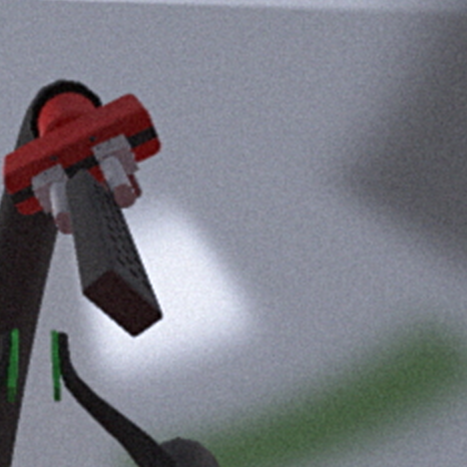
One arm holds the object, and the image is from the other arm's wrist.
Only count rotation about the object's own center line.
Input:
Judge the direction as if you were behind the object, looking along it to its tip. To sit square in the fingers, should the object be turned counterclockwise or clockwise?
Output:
counterclockwise
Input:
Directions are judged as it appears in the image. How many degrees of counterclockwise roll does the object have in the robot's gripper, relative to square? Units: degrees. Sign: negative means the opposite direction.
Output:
+18
